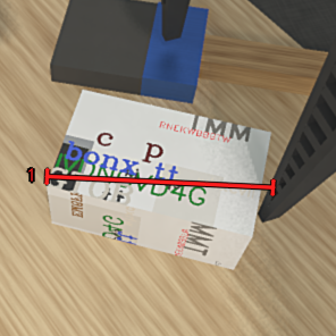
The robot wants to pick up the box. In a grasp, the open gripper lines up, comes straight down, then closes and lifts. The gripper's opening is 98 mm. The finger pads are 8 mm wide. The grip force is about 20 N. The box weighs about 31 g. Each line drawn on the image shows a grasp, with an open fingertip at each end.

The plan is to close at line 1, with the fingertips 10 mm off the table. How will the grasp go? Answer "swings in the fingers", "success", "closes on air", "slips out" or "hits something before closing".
success
